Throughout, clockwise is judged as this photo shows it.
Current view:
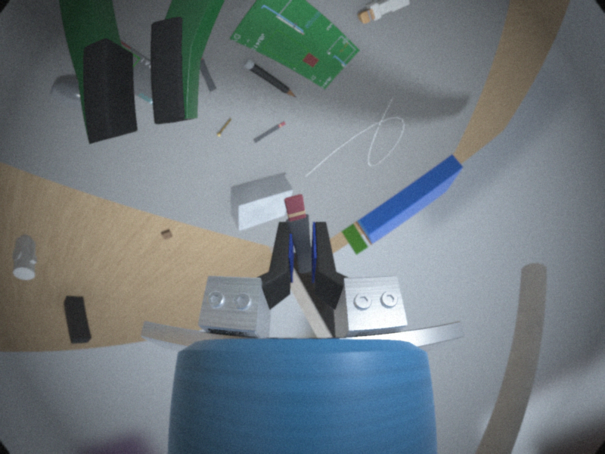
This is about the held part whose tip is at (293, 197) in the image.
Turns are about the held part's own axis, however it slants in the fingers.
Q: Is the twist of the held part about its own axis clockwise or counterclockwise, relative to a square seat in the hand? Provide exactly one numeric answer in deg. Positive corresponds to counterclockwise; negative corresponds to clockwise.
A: +14
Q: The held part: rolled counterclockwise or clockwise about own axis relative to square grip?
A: Counterclockwise
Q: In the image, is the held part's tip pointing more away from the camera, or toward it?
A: Toward
